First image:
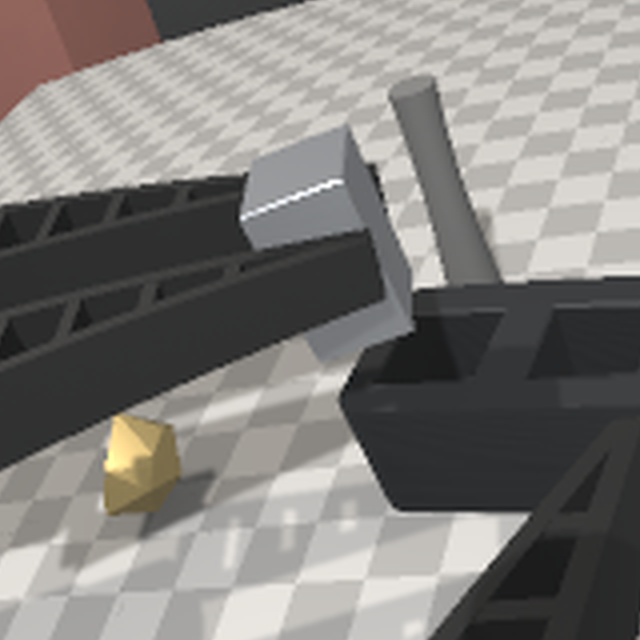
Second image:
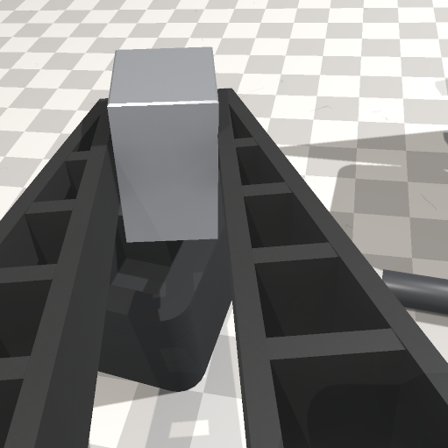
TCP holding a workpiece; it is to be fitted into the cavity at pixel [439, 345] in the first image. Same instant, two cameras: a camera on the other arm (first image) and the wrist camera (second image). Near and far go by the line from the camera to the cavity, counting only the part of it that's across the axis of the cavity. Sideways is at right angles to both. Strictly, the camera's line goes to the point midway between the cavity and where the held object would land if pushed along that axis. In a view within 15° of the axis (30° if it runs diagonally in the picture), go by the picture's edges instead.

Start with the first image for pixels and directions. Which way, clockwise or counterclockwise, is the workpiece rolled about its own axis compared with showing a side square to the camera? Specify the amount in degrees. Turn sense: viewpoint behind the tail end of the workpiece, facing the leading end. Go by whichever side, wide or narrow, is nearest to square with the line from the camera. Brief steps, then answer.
Across its leading end, its midline runs from (323,331) to (411,300)
Square to the camera, that would run from (325,339) to (408,292)
So it's rolled about 17° clockwise
Final answer: 17 degrees clockwise
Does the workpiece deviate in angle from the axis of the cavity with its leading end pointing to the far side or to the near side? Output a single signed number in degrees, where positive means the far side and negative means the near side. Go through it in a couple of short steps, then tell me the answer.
If it were straight, the workpiece would be seen about 59° from end-on
It's seen about 54° from end-on
Its tail end leans 59 - 54 = 5° to the near side, so its leading end points to the far side
Final answer: 5
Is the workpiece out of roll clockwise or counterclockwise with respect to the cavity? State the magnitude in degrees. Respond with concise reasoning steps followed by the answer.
Across its leading end, its midline runs from (323,331) to (411,300)
Matched to the cavity, that would run from (327,318) to (408,312)
So it's rolled about 22° counterclockwise
Final answer: 22 degrees counterclockwise
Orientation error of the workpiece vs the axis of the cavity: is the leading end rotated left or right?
Right
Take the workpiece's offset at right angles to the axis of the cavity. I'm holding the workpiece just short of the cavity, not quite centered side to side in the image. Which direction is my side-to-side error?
Leftward.
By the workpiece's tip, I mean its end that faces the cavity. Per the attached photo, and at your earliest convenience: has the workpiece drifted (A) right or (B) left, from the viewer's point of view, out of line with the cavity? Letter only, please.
B
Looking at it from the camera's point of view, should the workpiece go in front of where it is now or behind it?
behind
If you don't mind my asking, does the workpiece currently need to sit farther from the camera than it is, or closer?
farther
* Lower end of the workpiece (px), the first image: (366,315)
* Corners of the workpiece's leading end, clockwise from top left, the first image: (325,301), (410,271), (412,331), (322,363)
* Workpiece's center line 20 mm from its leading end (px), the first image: (333,250)
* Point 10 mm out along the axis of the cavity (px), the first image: (427,314)
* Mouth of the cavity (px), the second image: (132,249)
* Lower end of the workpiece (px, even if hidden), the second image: (172,209)
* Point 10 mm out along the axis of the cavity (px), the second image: (126,226)
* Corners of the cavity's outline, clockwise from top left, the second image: (112,212), (189,225), (156,292), (72,274)
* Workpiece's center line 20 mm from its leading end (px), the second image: (168,151)
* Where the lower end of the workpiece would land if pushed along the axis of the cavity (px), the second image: (184,269)
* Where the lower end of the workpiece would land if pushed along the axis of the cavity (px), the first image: (401,394)
